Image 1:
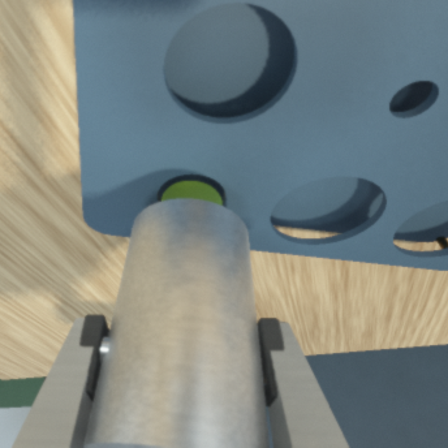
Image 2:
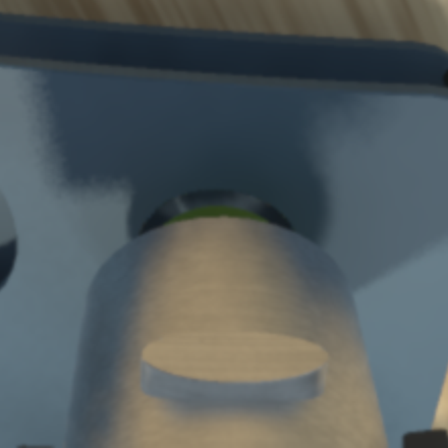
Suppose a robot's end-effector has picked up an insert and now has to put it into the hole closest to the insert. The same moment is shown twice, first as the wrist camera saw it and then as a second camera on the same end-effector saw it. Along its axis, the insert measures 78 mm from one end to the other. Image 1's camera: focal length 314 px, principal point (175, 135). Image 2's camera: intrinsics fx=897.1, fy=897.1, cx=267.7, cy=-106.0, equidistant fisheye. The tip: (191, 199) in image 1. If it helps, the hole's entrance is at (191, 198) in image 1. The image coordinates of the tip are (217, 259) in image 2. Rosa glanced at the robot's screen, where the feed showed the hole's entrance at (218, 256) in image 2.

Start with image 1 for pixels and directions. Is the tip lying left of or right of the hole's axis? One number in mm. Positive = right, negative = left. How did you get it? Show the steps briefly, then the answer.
Tip at (191, 199), hole at (191, 198)
Gap along the axis ≈ 1.0 mm
Pushed straight in, it lands at (191, 198)
Its miss has a component of 0.3 px right
Scale that way ≈ 2.34 px/mm
Offset = 0.3 / 2.34 = 0.1 mm
So: 0.1

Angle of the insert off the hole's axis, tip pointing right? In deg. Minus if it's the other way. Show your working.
Tip at (191, 199)
50 mm back along its center line: (183, 330)
If it were straight, that would be at (195, 331)
The difference has a component of 11.3 px left
At about 3.3 px/mm, that's 11.3 / 3.3 = 3.4 mm
Its back end leans asin(3.4 / 50) = 4° that way, so its tip points right
So: 4

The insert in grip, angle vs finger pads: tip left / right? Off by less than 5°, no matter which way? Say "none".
none

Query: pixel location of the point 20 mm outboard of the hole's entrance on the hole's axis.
(192, 239)

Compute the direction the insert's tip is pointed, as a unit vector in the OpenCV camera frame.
[0.09, -0.63, 0.77]

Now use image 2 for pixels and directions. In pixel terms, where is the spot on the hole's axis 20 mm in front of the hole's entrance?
(212, 332)

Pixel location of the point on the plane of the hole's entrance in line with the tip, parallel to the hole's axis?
(217, 256)
